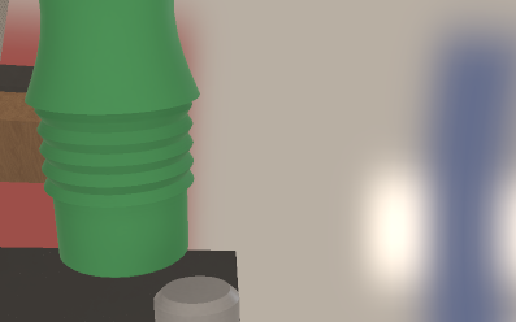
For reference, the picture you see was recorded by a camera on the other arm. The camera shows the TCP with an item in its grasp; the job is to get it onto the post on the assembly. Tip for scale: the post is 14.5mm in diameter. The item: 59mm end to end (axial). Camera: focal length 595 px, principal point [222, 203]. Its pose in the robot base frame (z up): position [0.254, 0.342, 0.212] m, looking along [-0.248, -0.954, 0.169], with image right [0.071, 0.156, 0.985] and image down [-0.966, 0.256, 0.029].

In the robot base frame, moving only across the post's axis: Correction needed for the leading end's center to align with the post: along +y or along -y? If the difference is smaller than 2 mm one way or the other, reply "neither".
+y
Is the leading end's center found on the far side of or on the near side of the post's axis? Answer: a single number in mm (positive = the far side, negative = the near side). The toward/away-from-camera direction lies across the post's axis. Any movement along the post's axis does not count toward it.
15.1
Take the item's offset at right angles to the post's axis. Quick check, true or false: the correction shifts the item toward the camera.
True
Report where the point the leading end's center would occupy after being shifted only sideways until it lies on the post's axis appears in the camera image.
[195, 271]
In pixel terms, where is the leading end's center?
[125, 247]
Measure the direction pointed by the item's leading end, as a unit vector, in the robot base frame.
[-0.99, -0.12, 0.09]
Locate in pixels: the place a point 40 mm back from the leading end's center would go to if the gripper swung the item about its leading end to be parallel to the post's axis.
[107, 26]
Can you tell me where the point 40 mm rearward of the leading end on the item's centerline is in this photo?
[109, 27]
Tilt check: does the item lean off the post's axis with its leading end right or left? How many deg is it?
left, 1.0°
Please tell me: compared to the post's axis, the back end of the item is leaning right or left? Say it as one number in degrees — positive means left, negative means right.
-1.0
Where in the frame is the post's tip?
[196, 289]
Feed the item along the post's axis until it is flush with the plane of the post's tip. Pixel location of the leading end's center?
[126, 262]
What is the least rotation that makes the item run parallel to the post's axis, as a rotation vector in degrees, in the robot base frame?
[-1, 1, -7]
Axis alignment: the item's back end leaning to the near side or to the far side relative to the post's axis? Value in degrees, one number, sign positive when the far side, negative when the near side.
-6.7
